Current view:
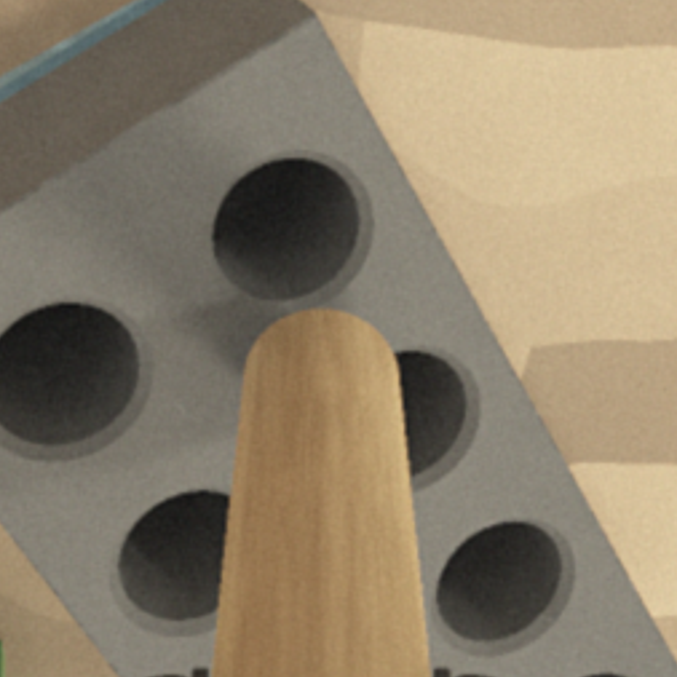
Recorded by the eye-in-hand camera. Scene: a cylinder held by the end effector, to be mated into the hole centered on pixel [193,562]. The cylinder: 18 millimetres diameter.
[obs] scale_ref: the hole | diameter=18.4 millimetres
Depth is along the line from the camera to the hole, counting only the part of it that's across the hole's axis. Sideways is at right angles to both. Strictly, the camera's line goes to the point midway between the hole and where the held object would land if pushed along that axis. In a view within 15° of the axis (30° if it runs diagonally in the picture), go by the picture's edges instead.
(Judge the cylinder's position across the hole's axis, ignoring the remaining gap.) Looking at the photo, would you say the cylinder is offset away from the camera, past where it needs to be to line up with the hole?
No
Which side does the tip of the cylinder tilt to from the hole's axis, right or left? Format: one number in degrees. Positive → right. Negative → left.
15
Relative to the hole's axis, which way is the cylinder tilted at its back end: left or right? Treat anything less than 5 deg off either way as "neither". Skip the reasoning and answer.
left
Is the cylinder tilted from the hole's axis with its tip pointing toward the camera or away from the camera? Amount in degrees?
9 deg away
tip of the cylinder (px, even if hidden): (321, 376)
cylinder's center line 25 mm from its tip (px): (321, 487)
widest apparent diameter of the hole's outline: 152 px
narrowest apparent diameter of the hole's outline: 123 px
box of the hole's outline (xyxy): [120, 496, 264, 627]
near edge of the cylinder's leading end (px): (296, 318)
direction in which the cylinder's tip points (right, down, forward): [0.00, -0.24, 0.97]
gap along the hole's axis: 7.7 mm
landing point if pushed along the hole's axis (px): (302, 346)
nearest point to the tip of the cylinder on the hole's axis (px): (208, 599)
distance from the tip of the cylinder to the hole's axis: 30.8 mm
